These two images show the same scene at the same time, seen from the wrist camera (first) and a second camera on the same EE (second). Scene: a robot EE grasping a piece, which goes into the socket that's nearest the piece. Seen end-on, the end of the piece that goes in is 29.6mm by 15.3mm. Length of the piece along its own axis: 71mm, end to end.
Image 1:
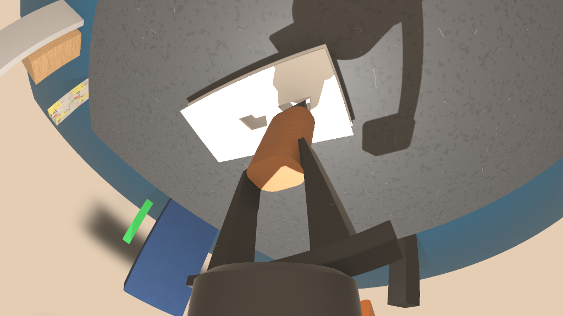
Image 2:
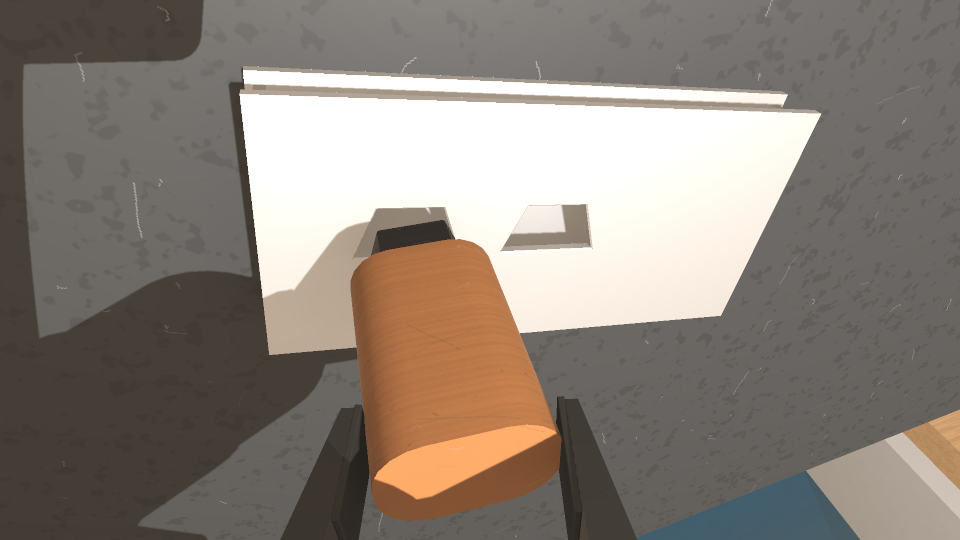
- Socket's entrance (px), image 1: [296, 109]
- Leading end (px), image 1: [295, 113]
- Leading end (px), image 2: [413, 246]
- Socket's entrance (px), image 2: [409, 233]
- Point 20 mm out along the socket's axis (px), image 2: [422, 276]
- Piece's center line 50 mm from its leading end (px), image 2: [448, 386]
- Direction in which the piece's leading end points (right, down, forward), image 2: [-0.24, -0.63, 0.74]
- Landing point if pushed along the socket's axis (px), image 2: [409, 232]
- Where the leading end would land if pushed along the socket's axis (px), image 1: [297, 109]
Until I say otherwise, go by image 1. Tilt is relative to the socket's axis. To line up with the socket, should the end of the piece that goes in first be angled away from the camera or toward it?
toward
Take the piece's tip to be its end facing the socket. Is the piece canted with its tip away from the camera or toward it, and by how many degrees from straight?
Tip away from the camera, 2°
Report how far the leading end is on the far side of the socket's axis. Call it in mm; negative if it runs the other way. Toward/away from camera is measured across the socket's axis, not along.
0
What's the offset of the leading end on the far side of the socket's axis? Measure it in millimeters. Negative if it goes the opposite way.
0
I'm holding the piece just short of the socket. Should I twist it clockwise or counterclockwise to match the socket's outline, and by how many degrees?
Clockwise, 10 degrees.
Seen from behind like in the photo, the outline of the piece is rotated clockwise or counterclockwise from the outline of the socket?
counterclockwise
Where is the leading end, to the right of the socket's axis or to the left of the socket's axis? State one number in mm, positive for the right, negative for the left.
0
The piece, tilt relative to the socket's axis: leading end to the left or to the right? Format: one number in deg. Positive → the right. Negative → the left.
0
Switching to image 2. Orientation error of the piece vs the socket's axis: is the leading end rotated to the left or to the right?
Right
